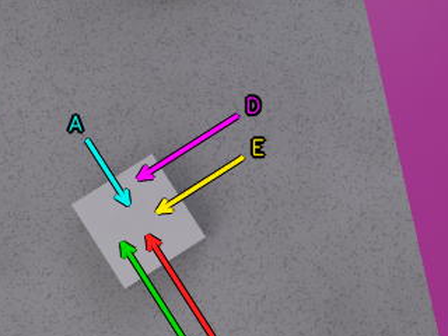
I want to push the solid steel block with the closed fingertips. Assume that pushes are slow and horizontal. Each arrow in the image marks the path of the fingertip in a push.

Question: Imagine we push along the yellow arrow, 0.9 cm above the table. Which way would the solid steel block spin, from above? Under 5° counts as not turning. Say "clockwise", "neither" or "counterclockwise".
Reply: neither
